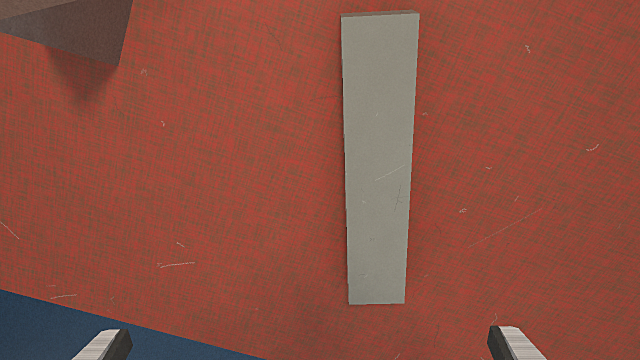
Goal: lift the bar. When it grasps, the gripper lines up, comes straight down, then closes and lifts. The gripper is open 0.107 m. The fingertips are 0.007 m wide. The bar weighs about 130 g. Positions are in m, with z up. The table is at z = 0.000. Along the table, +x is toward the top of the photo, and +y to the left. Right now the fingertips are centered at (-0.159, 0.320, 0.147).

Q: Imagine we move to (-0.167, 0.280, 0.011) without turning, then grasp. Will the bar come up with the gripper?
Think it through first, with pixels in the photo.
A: Open fingertips: (297, 170) and (476, 166)
Their height above the table: 0.011 m
Way in: clear.
The fingers overlap it by 0.010 m from their tips.
Width at the pads: 0.037 m
Once gripped, the pads press on it head-on.
Weight: about 130 g
Center of mass: (376, 176), 0.006 m horizontally from the middle of where it's gripped
The pads can hold that.
Answer: Yes.

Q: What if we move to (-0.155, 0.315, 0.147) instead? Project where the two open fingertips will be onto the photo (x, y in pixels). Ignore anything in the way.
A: (145, 328) and (507, 325)
